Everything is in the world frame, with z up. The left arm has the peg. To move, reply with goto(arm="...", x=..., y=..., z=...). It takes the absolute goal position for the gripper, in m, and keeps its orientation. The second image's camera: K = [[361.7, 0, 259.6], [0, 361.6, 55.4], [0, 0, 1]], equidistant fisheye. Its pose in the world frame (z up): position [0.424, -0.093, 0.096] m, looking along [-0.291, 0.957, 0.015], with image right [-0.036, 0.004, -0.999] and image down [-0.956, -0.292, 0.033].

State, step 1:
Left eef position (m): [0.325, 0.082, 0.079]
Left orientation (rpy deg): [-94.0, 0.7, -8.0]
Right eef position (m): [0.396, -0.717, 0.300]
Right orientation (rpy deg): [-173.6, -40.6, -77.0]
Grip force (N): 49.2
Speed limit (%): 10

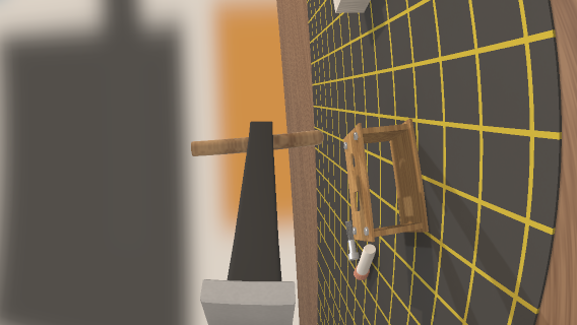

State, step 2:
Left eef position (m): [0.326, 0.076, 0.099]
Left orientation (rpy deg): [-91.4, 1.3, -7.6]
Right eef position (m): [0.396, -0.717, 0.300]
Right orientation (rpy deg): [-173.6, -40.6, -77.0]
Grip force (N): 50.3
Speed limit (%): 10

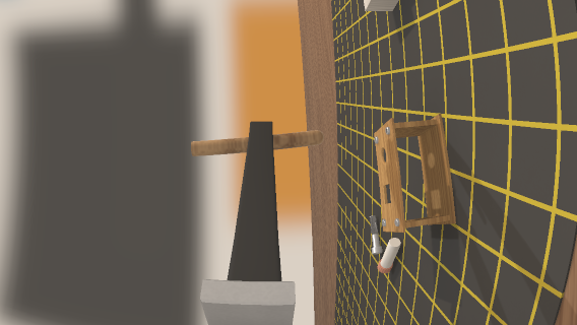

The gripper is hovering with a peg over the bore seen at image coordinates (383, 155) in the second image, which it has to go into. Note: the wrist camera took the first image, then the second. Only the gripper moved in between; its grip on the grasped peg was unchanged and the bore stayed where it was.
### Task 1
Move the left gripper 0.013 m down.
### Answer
goto(arm="left", x=0.326, y=0.076, z=0.086)

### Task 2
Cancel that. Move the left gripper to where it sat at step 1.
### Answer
goto(arm="left", x=0.325, y=0.082, z=0.079)
